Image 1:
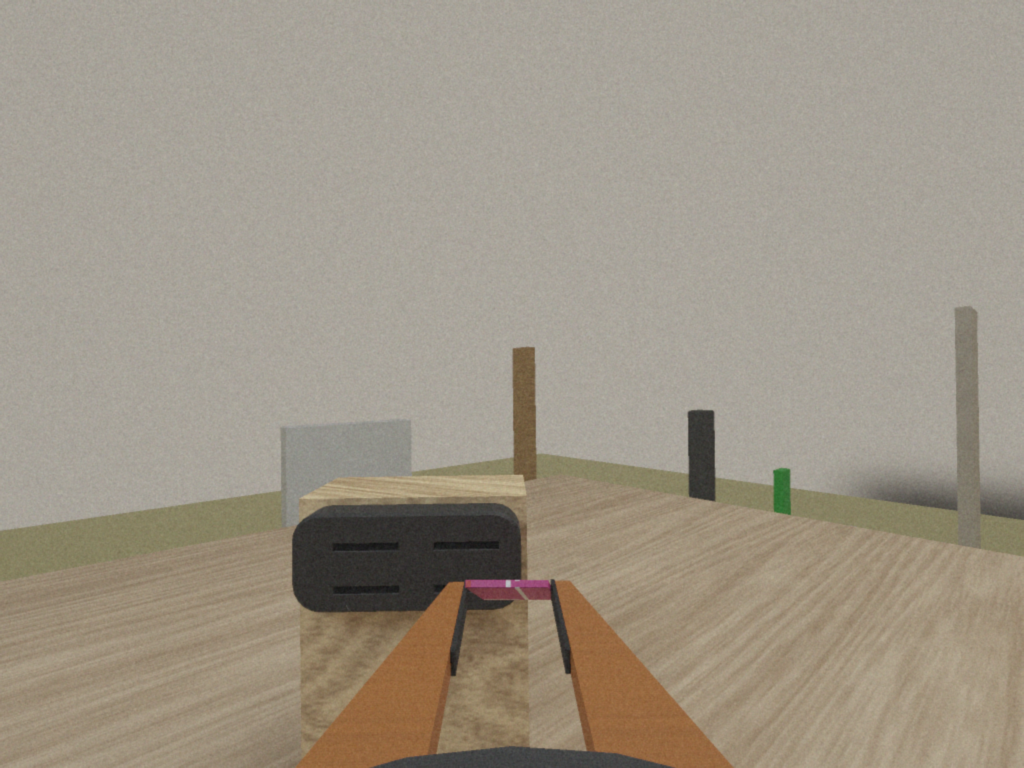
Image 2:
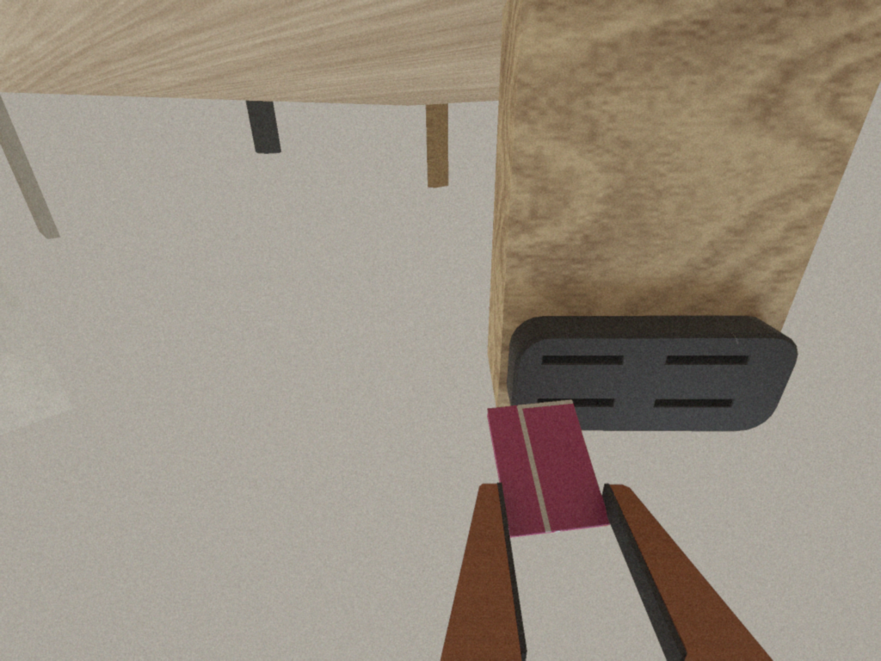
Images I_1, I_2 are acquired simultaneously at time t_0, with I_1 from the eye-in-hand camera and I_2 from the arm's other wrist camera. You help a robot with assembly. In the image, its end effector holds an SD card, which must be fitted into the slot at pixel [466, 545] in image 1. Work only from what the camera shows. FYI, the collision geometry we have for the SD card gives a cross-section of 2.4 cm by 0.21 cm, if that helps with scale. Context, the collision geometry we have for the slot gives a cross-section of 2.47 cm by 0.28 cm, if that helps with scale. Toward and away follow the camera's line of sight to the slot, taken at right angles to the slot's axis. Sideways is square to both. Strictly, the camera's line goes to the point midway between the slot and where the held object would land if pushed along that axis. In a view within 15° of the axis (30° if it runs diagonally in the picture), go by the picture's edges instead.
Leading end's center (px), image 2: [528, 405]
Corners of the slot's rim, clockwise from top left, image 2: [538, 399], [614, 399], [613, 406], [537, 406]
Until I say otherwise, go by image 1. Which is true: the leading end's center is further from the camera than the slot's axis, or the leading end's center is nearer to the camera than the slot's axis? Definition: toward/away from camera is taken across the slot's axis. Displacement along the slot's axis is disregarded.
Further
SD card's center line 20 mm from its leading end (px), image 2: [547, 479]
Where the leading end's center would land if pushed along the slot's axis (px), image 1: [517, 576]
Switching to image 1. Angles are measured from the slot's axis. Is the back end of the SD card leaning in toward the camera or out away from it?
toward
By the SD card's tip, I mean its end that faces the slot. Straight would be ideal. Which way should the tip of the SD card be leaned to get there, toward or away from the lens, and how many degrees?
Toward the lens, 29°
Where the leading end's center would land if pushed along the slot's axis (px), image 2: [519, 371]
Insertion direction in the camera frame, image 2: [0.02, -0.44, 0.90]
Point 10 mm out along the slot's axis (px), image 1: [464, 555]
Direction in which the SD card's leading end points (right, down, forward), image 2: [-0.11, -0.83, 0.55]
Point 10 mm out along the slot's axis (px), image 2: [584, 422]
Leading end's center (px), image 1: [518, 596]
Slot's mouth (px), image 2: [575, 402]
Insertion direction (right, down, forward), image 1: [-0.01, 0.00, 1.00]
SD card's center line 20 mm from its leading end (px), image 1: [511, 589]
